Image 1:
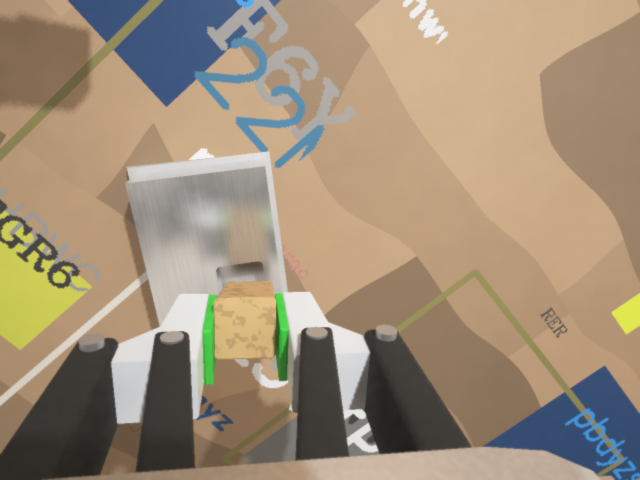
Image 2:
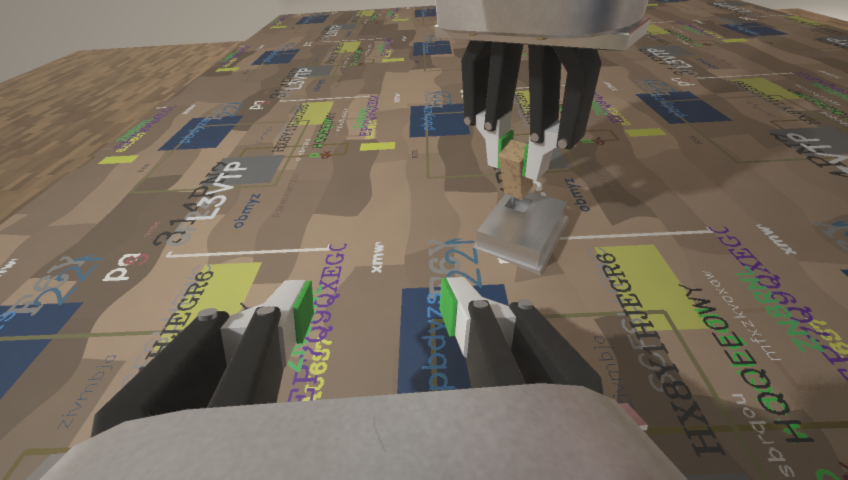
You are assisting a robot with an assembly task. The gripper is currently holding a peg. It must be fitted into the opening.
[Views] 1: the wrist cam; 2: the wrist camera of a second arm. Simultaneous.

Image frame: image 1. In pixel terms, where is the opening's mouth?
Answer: x=242, y=285
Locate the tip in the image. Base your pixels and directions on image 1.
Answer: x=249, y=304
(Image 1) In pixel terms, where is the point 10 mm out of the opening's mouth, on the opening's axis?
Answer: x=242, y=298
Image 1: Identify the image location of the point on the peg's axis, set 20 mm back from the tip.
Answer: x=247, y=316
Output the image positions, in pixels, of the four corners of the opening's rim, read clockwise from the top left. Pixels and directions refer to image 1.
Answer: x=215, y=267, x=262, y=260, x=268, y=302, x=223, y=309
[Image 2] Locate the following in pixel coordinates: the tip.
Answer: x=518, y=189
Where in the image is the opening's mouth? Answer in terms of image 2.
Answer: x=518, y=203
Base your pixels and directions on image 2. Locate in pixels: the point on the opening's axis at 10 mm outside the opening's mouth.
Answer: x=519, y=191
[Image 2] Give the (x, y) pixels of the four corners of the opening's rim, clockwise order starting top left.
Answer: x=512, y=194, x=533, y=200, x=524, y=212, x=503, y=206
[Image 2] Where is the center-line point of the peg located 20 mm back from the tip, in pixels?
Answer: x=516, y=169
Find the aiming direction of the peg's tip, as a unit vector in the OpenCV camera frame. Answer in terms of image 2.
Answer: [0.28, 0.50, 0.82]
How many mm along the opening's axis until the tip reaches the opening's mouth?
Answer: 9.7 mm
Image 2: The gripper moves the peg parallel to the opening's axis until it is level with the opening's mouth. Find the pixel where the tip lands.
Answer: x=517, y=200
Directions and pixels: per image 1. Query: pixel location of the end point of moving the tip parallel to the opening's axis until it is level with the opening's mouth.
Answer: x=249, y=291
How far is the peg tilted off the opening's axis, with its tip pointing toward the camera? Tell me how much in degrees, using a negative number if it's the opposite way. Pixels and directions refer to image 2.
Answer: -17
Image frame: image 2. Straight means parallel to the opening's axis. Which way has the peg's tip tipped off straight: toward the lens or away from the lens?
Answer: Away from the lens, by 17°.
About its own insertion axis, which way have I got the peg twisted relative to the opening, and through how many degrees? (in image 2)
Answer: Clockwise, through 8 degrees.
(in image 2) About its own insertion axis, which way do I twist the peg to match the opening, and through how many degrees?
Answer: Counterclockwise, through 8 degrees.
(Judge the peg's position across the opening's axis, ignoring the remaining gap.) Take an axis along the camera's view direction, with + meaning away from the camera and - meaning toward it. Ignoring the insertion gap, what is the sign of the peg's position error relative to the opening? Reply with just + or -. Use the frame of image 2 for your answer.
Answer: +
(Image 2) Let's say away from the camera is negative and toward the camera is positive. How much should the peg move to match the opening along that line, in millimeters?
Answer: +3.0 mm
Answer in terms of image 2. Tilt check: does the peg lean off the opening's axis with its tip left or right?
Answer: right
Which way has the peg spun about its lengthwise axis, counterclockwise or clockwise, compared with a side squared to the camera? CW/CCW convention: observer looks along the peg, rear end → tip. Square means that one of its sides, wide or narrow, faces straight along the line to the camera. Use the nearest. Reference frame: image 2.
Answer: clockwise
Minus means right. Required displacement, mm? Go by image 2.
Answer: -0.9 mm
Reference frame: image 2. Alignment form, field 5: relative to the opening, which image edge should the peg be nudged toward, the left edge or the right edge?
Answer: Right edge
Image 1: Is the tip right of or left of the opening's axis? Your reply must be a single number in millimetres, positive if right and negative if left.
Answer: 2.2
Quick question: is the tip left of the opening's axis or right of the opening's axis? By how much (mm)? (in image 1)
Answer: 2.2 mm right
